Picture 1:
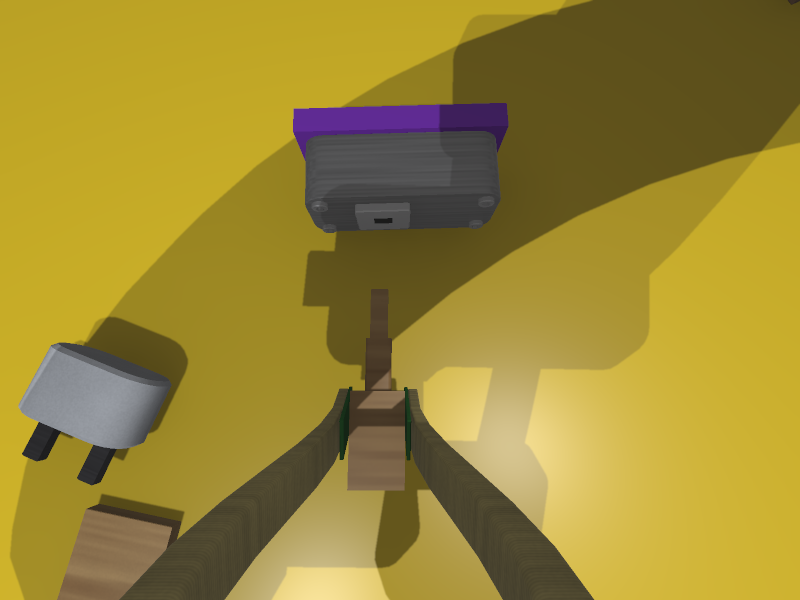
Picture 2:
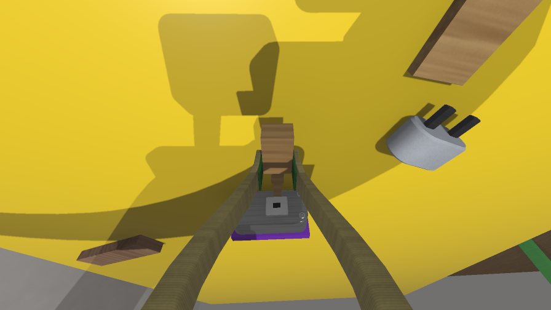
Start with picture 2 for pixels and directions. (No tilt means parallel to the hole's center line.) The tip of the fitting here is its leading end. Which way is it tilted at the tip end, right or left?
left
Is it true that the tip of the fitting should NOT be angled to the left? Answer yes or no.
yes
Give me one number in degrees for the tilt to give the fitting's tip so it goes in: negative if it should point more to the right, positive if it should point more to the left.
-2.2°
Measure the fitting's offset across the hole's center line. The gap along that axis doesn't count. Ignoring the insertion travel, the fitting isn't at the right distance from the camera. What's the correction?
Move it farther from the camera.
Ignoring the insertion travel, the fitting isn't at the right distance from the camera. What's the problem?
It's too close to the camera.
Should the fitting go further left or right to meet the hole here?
left
